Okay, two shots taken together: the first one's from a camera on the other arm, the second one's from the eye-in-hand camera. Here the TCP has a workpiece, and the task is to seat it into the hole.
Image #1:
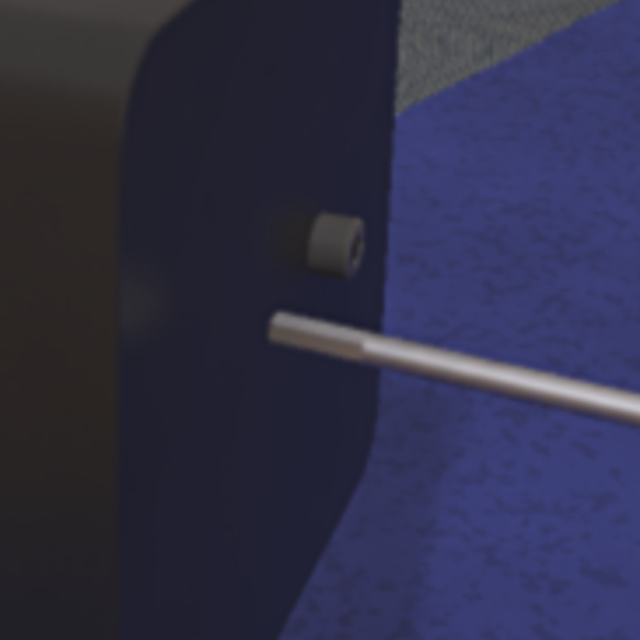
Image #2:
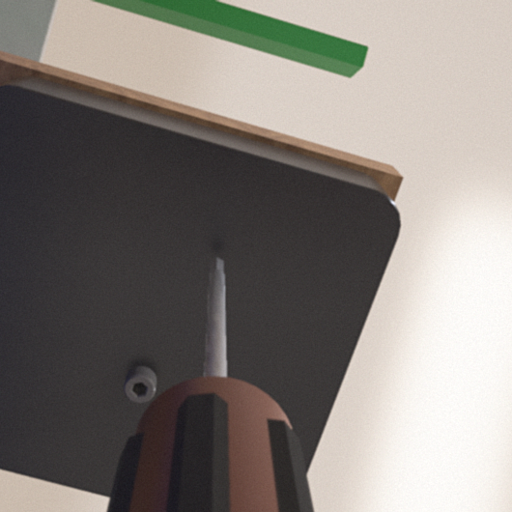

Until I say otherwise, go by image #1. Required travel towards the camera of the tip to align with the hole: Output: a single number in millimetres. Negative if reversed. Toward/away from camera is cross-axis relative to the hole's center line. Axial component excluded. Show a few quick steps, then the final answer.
Image #1: tip at [273, 327], hole at [356, 249]
Image #2: tip at [216, 264], hole at [139, 389]
Let g be the gap along the axis, d the offset away from image #1's camera, and s the offset downward in image #1
s ≈ 9.6 mm
In image #1 it looks -6.8 mm out along the axis: 0.97 g + 0.24 d - 0.01 s = -6.8
In image #2 it looks -28.9 mm out along the axis: 0.46 g + 0.73 d - 0.5 s = -28.9
Solving: g = 1.5 mm, d = -34.0 mm
So: -34.0

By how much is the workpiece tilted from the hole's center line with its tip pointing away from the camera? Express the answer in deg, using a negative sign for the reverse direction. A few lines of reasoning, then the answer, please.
If it were straight, the workpiece would be seen about 74° from end-on
It's seen about 72° from end-on
Its tail end leans 74 - 72 = 2° nearer to the camera, so its tip points further from the camera
So: +2

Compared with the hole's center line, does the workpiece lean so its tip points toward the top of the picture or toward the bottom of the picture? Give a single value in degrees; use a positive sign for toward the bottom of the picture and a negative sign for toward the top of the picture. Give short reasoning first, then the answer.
Tip at [273, 327]
30 mm back along its center line: [561, 393]
If it were straight, that would be at [566, 377]
The difference has a component of 16.7 px toward the bottom of the picture
At about 10.59 px/mm, that's 16.7 / 10.59 = 1.6 mm
Its tail end leans asin(1.6 / 30) = 3° that way, so its tip points toward the top of the picture
So: -3

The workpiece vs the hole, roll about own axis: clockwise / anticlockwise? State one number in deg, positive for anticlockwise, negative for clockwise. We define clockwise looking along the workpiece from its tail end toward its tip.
+16

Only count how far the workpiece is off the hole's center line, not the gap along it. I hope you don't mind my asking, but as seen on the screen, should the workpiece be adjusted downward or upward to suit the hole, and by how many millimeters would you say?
Upward, 9.6 mm

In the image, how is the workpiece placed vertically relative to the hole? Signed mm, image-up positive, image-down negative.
-9.6 mm
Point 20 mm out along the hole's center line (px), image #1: [520, 276]
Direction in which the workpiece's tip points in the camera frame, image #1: [-0.96, -0.17, 0.20]
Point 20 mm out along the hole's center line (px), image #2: [130, 434]
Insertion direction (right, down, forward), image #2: [0.03, -0.33, 0.94]
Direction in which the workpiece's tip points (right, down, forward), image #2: [0.03, -0.27, 0.96]
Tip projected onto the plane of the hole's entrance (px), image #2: [216, 262]
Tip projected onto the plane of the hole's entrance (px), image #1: [260, 325]
